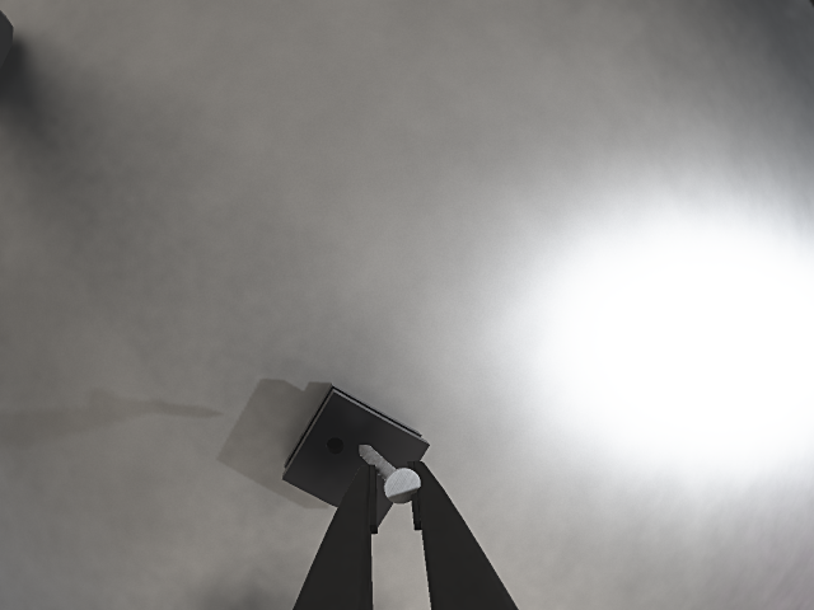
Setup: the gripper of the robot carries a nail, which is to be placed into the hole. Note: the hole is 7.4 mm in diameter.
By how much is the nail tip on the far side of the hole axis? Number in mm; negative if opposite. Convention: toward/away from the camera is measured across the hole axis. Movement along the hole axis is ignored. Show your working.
Tip at [360, 445], hole at [335, 445]
Gap along the axis ≈ 18.8 mm
Pushed straight in, it lands at [355, 433]
Its miss has a component of 7.6 px closer to the camera
Scale that way ≈ 2.24 px/mm
Offset = 7.6 / 2.24 = 3.4 mm
Answer: -3.4
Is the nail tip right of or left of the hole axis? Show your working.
Tip at [360, 445], hole at [335, 445]
Gap along the axis ≈ 18.8 mm
Pushed straight in, it lands at [355, 433]
Its miss has a component of 23.0 px right
Scale that way ≈ 2.35 px/mm
Offset = 23.0 / 2.35 = 9.8 mm
Answer: right
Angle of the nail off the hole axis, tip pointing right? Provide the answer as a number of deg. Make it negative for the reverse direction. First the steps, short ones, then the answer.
Tip at [360, 445]
30 mm back along its center line: [385, 470]
If it were straight, that would be at [369, 471]
The difference has a component of 15.9 px right
At about 3.07 px/mm, that's 15.9 / 3.07 = 5.2 mm
Its tail end leans asin(5.2 / 30) = 10° that way, so its tip points left
Answer: -10
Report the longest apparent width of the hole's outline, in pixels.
17 px
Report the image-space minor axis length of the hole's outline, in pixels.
16 px
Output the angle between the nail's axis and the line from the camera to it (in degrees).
23 deg
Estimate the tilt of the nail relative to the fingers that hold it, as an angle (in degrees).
28 deg
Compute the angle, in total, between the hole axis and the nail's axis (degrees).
10 deg
